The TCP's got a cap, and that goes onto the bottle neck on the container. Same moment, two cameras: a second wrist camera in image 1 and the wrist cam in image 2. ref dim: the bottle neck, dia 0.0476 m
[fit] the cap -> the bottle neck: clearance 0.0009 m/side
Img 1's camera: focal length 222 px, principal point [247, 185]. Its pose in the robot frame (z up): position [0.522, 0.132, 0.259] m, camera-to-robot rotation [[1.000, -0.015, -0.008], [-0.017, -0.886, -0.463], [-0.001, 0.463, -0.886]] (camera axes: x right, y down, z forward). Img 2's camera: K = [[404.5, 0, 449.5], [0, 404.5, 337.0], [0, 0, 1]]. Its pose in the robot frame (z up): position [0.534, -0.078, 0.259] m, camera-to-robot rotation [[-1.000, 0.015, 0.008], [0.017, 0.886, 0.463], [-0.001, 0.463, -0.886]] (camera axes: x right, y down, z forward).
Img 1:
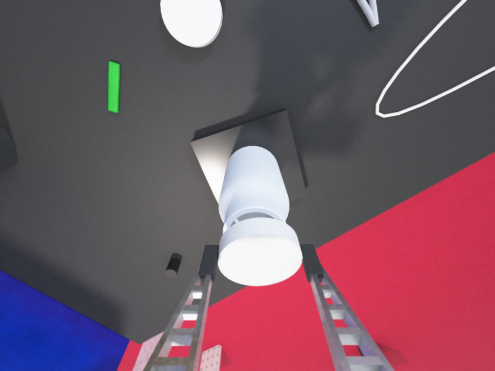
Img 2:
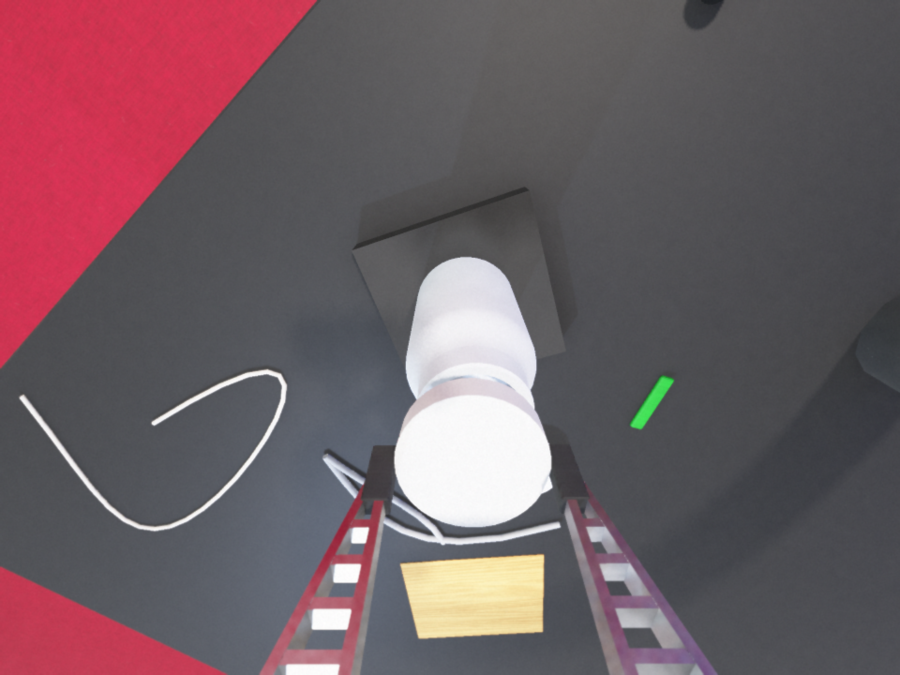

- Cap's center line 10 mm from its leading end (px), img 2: [471, 458]
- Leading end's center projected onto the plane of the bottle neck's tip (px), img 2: [469, 418]
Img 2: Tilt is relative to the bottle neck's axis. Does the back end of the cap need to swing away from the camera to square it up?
Yes
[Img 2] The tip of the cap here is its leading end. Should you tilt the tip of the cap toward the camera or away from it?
toward
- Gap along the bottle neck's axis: 14 mm
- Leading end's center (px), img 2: [471, 442]
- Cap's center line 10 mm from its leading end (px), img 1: [259, 257]
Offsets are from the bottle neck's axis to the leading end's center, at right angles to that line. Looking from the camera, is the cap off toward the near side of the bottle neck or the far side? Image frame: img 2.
Far side
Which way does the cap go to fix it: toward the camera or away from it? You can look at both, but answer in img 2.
Toward the camera, 1 mm.
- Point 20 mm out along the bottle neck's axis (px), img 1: [256, 254]
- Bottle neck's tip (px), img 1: [255, 234]
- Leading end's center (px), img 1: [258, 245]
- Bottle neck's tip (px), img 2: [474, 415]
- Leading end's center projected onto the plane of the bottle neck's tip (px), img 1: [257, 232]
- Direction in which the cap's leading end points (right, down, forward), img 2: [0.04, -0.33, 0.94]
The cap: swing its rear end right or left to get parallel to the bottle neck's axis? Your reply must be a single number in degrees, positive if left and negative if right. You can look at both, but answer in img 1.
2
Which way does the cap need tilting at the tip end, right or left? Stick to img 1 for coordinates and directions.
Right
